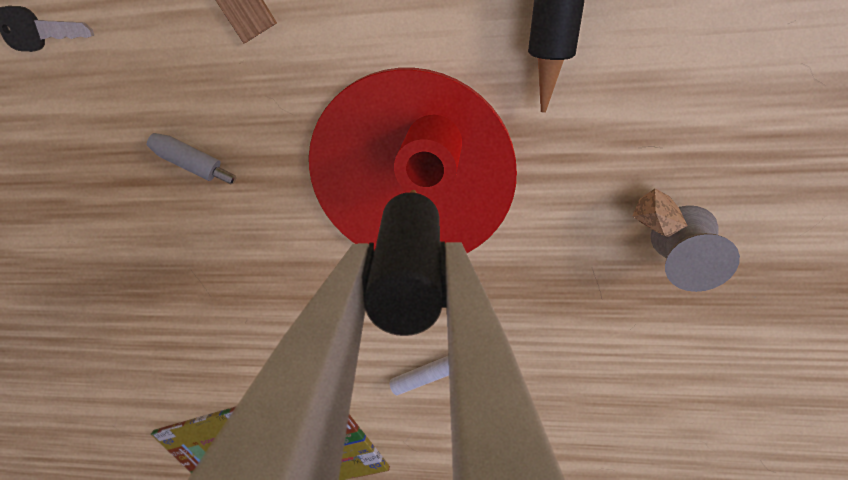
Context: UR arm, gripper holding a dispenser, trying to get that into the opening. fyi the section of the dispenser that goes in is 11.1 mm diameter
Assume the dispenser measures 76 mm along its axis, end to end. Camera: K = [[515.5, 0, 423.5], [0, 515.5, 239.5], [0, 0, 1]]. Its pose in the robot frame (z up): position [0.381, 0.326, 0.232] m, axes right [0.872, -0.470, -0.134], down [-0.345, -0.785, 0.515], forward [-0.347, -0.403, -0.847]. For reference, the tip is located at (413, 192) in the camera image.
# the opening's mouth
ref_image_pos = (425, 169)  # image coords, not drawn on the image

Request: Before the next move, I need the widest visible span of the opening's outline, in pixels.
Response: 38
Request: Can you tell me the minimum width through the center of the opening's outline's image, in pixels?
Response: 35
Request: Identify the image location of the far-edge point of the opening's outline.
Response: (419, 186)
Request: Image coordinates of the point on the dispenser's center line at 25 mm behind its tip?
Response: (410, 220)
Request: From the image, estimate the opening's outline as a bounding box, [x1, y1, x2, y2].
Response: [406, 151, 444, 187]
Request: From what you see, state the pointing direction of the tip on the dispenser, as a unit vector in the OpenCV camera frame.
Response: [0.01, -0.45, 0.90]
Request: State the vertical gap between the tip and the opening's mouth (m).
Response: 0.024
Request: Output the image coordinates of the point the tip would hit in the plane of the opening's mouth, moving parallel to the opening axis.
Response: (421, 167)
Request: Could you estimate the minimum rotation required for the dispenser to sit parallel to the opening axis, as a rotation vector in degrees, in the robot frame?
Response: [1, -8, 0]
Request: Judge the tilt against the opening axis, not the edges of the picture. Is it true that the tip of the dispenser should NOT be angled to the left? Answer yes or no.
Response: yes
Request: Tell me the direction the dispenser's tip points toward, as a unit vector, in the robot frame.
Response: [-0.15, -0.02, -0.99]
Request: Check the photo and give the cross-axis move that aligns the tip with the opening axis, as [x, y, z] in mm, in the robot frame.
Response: [0.7, -1.5, 0.0]
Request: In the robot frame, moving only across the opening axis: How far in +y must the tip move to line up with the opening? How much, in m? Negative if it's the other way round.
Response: -0.001
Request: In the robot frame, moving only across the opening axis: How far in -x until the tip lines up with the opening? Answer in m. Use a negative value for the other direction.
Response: -0.001
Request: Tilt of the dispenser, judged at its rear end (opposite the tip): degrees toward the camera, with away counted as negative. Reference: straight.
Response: 7°
